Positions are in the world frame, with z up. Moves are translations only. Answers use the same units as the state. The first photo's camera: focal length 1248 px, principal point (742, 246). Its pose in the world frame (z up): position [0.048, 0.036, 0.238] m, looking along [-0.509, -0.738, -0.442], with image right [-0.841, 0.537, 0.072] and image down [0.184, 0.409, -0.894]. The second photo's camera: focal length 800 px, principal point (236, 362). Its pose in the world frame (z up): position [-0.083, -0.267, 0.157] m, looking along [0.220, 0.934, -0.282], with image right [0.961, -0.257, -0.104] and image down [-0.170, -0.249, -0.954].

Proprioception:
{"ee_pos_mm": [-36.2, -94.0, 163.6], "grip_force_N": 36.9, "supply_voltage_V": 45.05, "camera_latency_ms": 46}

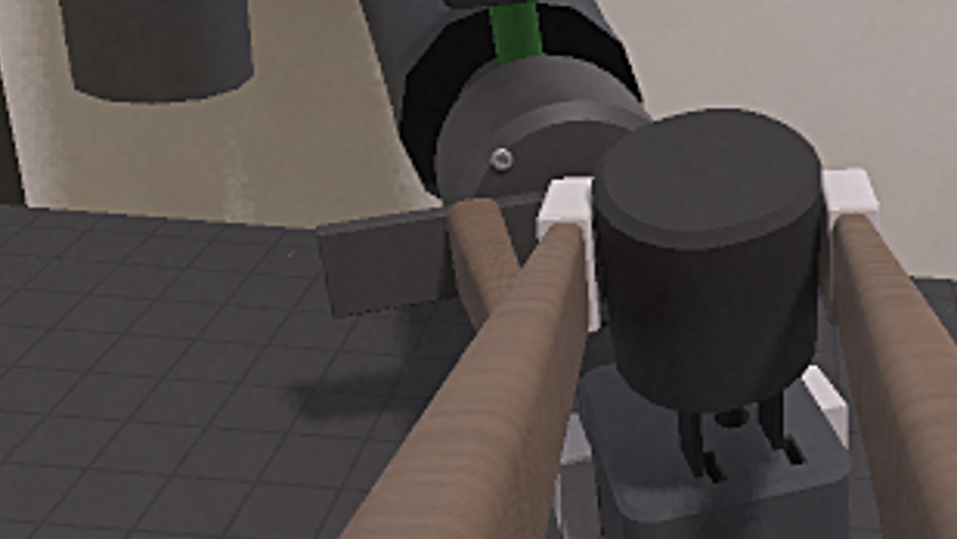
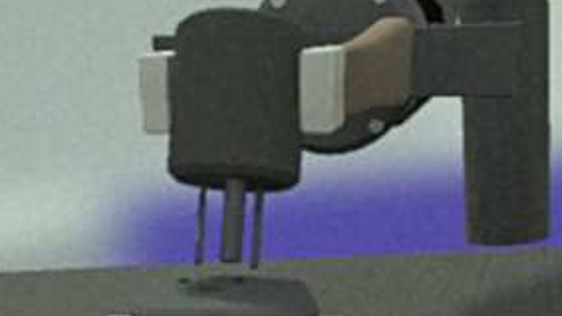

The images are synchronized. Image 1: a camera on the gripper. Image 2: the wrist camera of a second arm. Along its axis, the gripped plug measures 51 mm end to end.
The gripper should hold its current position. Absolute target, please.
[-36.2, -94.0, 163.6]
